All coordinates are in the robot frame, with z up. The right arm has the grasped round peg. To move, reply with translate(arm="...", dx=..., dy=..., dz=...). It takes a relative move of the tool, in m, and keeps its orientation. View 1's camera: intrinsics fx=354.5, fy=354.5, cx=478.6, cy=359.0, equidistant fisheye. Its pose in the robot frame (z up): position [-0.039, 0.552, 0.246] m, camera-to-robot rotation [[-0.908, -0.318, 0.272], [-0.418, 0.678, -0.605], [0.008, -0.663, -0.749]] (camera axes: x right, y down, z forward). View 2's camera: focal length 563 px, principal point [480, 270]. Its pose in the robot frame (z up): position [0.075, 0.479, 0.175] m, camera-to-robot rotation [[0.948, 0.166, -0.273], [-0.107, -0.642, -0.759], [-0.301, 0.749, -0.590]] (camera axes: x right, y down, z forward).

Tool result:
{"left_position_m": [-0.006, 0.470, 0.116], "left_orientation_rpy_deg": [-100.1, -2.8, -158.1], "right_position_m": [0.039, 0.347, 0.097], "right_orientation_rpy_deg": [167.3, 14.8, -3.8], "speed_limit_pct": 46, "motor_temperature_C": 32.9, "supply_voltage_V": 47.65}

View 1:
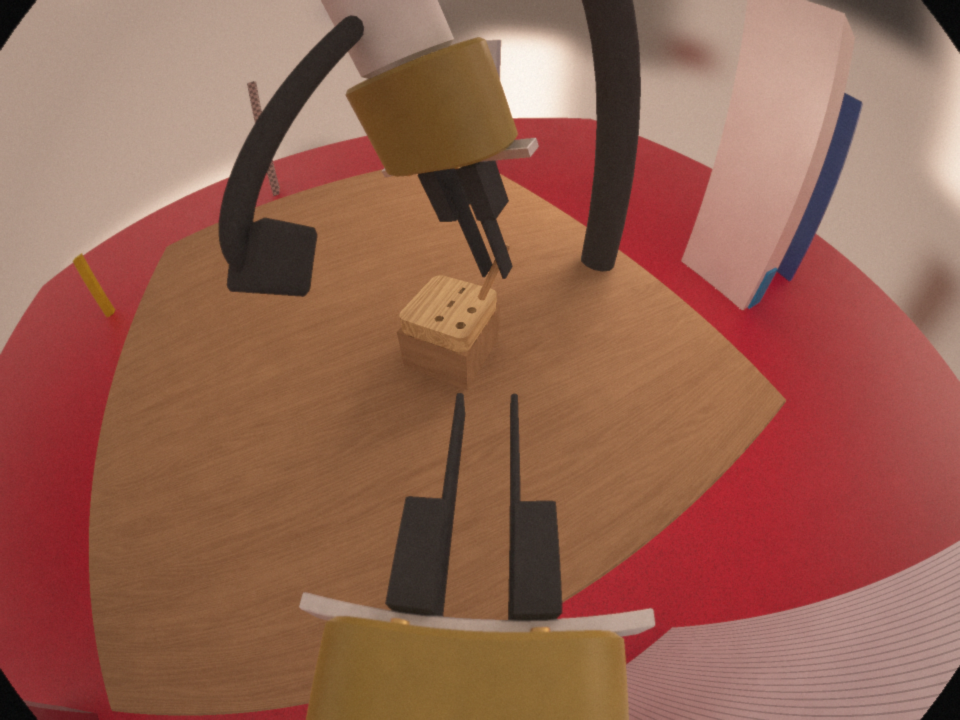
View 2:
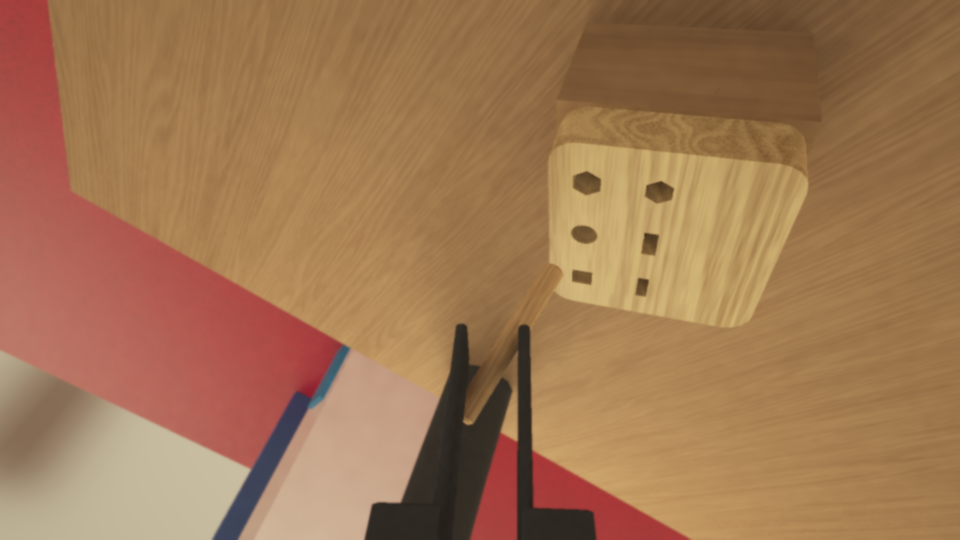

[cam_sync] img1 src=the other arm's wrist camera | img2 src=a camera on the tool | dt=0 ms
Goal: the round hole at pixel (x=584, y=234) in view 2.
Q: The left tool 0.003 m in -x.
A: translate(arm="left", dx=-0.003, dy=0.000, dz=0.000)
